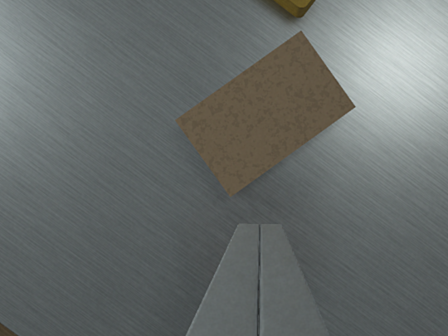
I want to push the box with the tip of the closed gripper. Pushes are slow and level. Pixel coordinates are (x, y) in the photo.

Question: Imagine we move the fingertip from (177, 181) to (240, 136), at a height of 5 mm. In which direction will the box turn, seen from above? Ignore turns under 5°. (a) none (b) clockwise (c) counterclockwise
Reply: a
